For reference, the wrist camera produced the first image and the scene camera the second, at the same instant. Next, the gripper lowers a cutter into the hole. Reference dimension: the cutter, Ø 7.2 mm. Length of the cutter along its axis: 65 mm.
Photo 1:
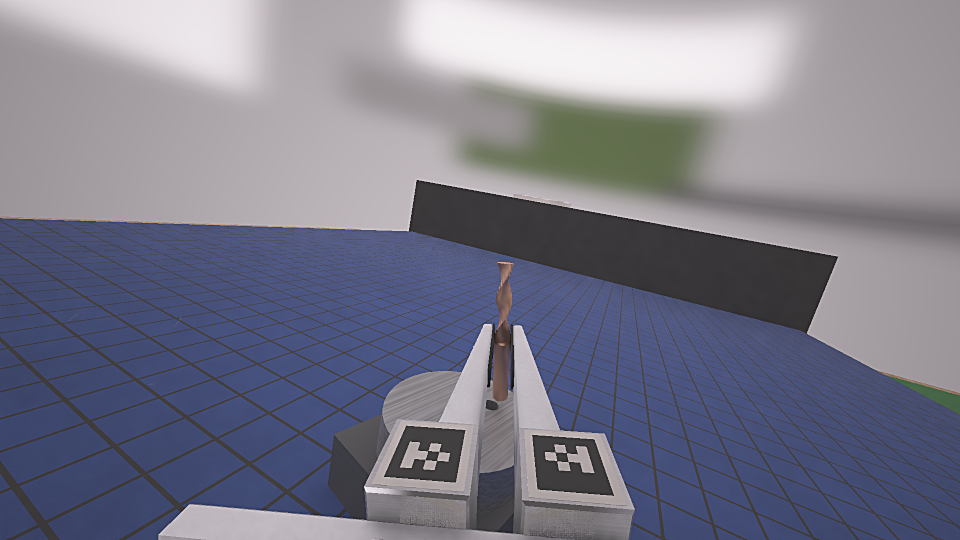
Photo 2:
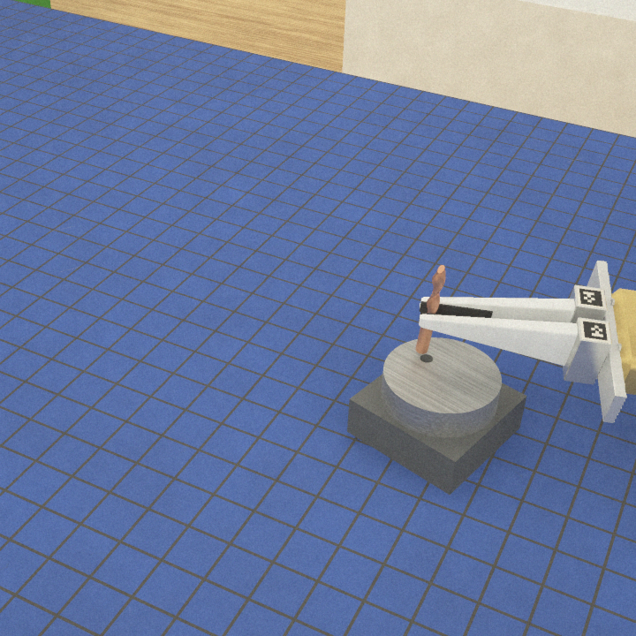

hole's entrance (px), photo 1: [490, 405]
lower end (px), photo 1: [499, 397]
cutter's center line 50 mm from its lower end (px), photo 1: [504, 296]
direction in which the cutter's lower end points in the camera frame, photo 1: [-0.02, 0.97, 0.24]
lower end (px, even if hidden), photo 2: [421, 350]
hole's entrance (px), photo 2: [426, 358]
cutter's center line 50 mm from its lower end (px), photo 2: [436, 288]
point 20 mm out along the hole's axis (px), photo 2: [430, 330]
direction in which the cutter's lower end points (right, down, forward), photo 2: [-0.08, 0.69, 0.72]
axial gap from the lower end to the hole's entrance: 0.0028 m
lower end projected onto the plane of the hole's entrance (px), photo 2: [421, 353]
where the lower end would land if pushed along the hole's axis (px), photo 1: [498, 402]
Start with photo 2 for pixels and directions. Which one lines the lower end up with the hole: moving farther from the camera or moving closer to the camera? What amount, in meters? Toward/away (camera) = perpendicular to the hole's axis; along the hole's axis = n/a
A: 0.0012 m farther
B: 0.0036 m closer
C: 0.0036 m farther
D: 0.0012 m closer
B
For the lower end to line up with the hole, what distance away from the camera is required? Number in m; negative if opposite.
-0.0036
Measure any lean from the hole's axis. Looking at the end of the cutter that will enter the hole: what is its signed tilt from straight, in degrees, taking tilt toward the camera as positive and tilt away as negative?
-9°
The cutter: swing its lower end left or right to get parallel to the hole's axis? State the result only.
right
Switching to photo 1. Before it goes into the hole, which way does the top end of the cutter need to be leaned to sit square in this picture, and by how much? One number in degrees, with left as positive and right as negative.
-9°
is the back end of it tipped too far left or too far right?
left
